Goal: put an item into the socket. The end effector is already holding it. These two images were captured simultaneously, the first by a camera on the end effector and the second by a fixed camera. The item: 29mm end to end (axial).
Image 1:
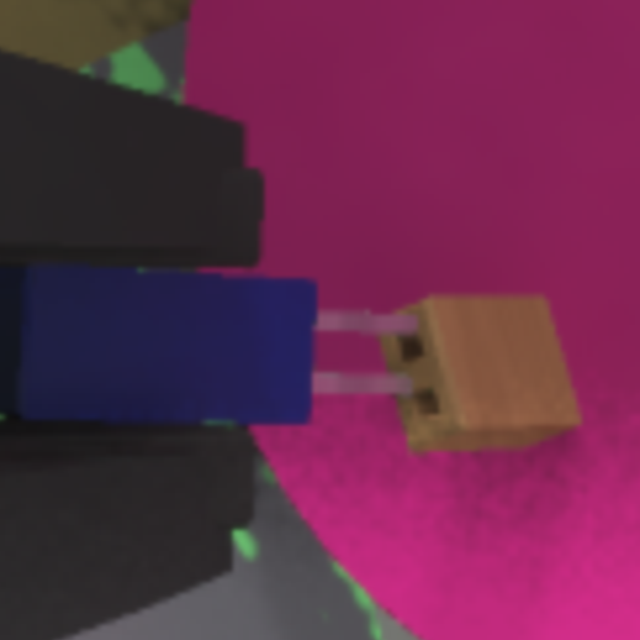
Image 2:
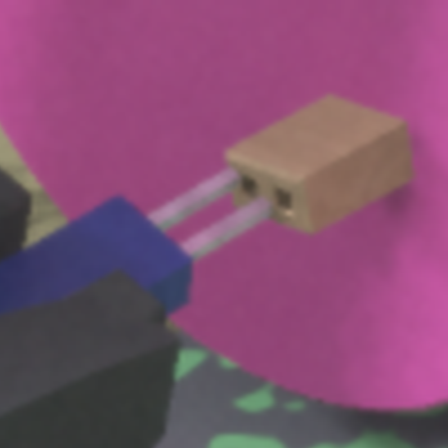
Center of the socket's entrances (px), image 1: (416, 374)
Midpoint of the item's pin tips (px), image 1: (408, 355)
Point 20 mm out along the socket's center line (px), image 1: (167, 380)
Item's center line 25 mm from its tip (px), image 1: (58, 340)
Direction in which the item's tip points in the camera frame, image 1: [0.79, 0.04, 0.61]
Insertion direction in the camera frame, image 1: [0.72, 0.01, 0.69]
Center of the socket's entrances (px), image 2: (265, 194)
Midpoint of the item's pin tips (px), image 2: (250, 191)
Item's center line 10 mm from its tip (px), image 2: (146, 253)
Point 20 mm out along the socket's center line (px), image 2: (63, 304)
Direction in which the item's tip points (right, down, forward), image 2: [0.69, -0.53, 0.49]
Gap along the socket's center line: 0.0 cm
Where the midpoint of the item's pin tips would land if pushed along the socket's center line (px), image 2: (253, 189)
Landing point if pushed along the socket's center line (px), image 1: (411, 355)
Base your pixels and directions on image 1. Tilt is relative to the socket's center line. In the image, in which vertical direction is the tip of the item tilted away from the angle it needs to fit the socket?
Down
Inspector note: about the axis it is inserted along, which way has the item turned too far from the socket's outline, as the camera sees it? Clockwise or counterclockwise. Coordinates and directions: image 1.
clockwise
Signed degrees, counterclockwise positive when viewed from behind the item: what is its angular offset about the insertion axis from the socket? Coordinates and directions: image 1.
-23
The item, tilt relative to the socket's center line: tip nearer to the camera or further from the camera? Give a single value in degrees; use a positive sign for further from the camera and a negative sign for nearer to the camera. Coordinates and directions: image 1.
-6
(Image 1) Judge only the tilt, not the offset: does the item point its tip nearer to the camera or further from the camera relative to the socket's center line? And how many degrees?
Nearer, 6°
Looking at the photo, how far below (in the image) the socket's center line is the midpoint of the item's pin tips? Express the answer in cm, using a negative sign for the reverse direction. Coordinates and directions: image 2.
-0.1
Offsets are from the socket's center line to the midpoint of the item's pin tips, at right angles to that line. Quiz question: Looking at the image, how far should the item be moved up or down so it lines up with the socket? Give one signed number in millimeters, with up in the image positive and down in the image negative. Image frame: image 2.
-1 mm
